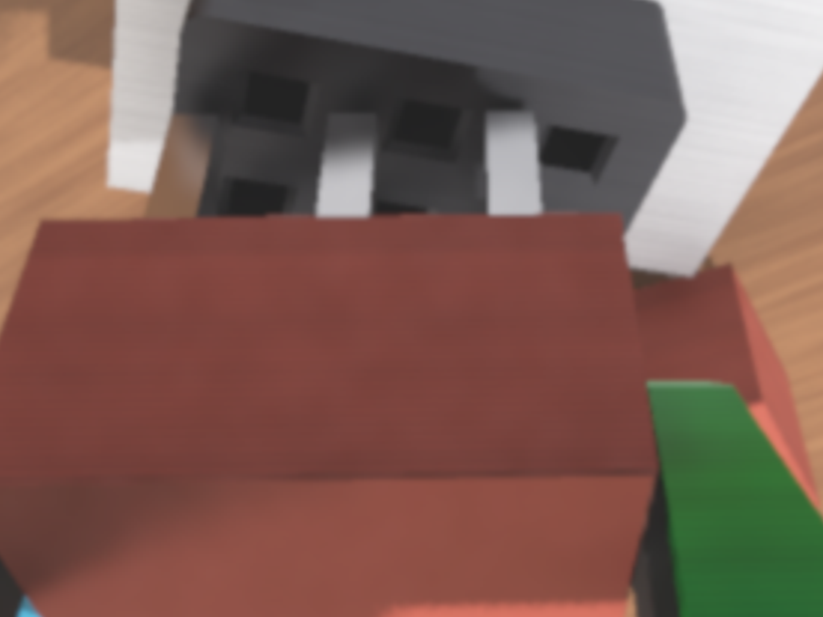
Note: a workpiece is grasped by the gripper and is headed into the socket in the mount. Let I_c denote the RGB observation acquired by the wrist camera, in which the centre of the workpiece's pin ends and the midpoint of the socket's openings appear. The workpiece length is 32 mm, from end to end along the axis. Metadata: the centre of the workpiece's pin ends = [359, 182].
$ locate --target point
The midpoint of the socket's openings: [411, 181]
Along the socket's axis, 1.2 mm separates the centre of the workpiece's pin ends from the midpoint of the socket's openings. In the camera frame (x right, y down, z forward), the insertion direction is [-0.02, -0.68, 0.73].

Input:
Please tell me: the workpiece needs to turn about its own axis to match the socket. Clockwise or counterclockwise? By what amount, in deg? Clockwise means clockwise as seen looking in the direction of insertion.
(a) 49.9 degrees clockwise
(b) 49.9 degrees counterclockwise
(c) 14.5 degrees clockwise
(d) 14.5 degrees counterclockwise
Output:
c

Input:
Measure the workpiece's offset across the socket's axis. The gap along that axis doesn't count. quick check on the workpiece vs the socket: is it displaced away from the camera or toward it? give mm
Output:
toward the camera, 0.8 mm

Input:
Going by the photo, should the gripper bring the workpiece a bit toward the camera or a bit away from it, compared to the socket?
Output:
A bit away from the camera, 0.8 mm.

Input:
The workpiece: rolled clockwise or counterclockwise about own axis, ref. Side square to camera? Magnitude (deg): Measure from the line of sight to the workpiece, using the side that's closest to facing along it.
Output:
7.3 degrees counterclockwise

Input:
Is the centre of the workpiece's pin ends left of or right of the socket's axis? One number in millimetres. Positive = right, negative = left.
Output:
-4.2

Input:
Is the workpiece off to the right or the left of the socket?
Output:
It's off to the left.
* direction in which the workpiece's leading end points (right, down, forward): [-0.02, -0.68, 0.73]
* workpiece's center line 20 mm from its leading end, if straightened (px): [341, 400]
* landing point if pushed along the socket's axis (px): [360, 171]
